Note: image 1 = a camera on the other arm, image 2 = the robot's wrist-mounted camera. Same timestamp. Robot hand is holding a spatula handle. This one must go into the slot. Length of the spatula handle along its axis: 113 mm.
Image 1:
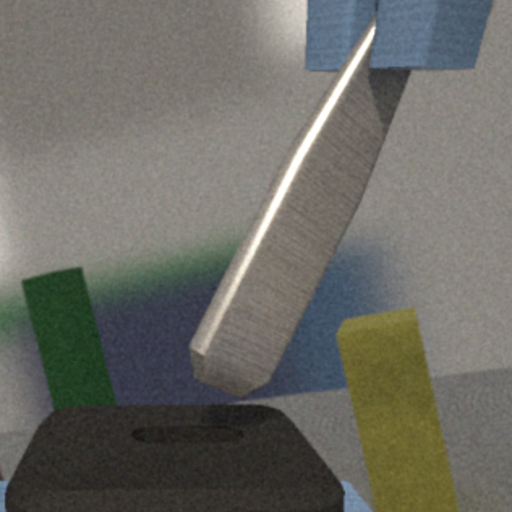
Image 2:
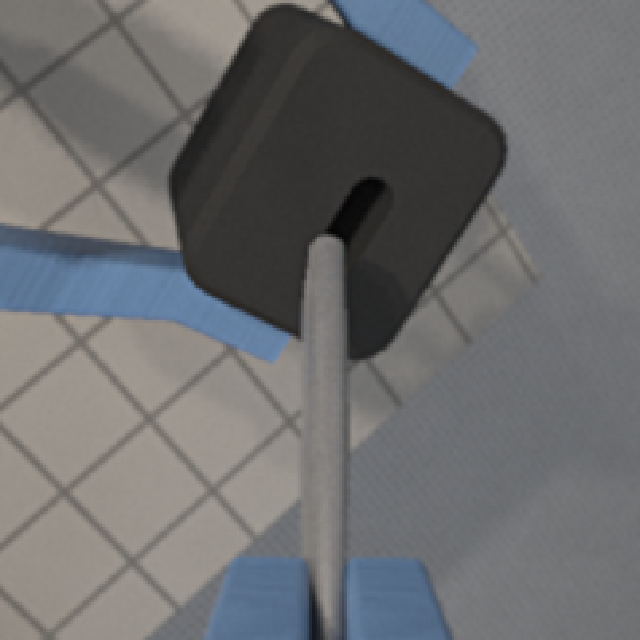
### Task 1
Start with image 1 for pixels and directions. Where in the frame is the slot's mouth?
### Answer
(187, 434)

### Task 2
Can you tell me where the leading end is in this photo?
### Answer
(219, 387)

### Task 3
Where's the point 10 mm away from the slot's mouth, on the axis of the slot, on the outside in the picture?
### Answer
(187, 376)

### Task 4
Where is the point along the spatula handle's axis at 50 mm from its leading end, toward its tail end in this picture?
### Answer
(364, 99)

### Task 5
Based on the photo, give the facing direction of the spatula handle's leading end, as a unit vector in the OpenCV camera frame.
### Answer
[-0.44, 0.90, 0.05]

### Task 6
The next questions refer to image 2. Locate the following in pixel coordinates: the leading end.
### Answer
(322, 259)

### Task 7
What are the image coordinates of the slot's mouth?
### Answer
(351, 230)

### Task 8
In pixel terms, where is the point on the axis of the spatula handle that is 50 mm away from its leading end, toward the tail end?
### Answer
(324, 559)

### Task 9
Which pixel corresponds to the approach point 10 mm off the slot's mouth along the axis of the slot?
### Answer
(366, 249)

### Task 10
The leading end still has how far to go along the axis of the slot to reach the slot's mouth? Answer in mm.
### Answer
10 mm

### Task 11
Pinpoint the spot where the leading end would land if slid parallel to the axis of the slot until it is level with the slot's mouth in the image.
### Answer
(311, 239)

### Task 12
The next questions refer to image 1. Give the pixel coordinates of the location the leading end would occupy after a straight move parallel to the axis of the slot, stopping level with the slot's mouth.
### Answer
(218, 445)

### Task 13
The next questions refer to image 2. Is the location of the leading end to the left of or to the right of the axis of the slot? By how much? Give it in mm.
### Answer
left, 7 mm

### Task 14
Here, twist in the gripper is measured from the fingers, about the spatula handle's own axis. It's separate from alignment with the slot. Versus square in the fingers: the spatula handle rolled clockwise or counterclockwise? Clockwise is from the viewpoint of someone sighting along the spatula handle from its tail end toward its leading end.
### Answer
clockwise

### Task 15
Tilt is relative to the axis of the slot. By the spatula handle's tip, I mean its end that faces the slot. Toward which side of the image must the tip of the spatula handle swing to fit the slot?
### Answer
Left

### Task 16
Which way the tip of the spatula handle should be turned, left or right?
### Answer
It should be turned to the left.

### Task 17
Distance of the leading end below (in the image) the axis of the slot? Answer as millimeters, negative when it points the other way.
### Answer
1

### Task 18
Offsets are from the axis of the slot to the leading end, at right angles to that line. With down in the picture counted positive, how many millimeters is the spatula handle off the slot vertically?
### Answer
1 mm

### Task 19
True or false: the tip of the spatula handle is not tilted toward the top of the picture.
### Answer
False

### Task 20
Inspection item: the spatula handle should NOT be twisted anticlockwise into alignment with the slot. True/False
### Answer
True

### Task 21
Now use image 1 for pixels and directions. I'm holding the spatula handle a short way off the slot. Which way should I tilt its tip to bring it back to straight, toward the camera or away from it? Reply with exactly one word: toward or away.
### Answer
away

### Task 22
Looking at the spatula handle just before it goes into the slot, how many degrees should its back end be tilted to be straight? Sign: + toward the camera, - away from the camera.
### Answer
+7°
